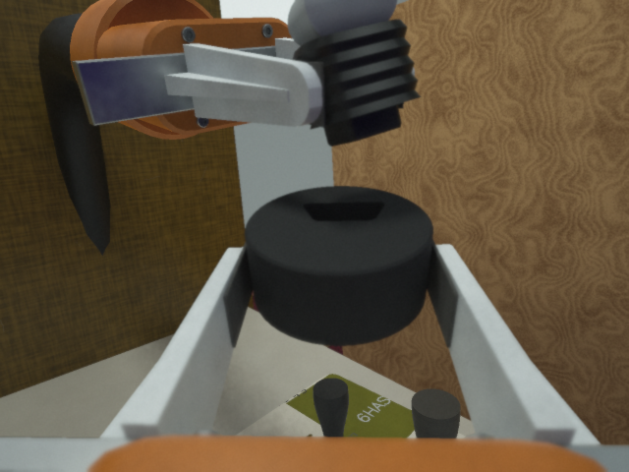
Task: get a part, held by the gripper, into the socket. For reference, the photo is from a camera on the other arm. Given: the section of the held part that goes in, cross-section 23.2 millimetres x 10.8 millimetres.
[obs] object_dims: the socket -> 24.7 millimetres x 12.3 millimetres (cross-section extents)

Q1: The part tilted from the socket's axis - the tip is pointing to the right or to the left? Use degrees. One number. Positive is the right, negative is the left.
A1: 15
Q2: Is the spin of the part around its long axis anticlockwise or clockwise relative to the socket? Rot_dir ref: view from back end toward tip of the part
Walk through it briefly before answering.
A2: Across its tip, its midline runs from (337, 145) to (401, 125)
Matched to the socket, that would run from (334, 145) to (406, 125)
So it's rolled about 24° anticlockwise
Answer: anticlockwise
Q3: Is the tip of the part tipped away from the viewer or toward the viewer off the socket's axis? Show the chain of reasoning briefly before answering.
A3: If it were straight, the part would be seen about 75° from end-on
It's seen about 86° from end-on
Its back end leans 86 - 75 = 11° away from the viewer, so its tip points toward the viewer
Answer: toward
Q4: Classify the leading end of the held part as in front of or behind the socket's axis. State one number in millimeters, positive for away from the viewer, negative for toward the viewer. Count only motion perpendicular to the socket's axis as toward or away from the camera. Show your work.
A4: Tip at (370, 135), socket at (343, 211)
Gap along the axis ≈ 19.3 mm
Pushed straight in, it lands at (368, 196)
Its miss has a component of 14.8 px away from the viewer
Scale that way ≈ 1.39 px/mm
Offset = 14.8 / 1.39 = 10.6 mm
Answer: 10.6
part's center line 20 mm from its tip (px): (353, 63)
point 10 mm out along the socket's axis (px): (343, 179)
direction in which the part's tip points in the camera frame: [0.27, 0.93, 0.26]
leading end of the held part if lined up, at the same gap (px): (343, 146)
